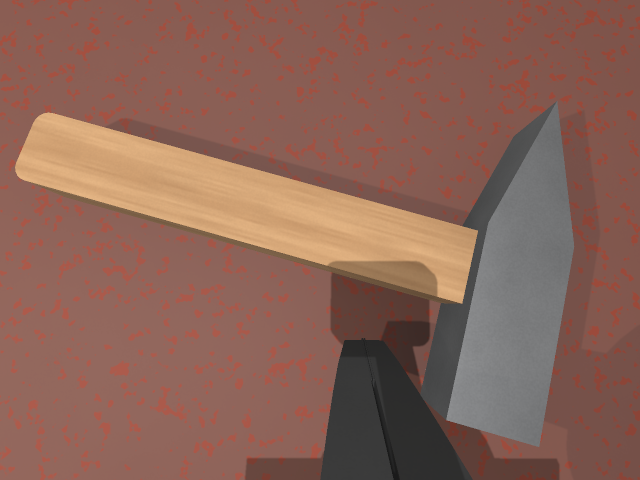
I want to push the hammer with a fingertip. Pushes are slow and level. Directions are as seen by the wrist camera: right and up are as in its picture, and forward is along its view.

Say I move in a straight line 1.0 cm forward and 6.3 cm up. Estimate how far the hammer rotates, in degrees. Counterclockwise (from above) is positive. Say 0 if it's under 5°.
-32

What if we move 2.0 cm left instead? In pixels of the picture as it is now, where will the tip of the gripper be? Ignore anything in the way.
(309, 355)

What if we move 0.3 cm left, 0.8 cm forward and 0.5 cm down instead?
(351, 362)

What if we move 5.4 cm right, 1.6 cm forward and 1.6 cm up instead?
(487, 305)
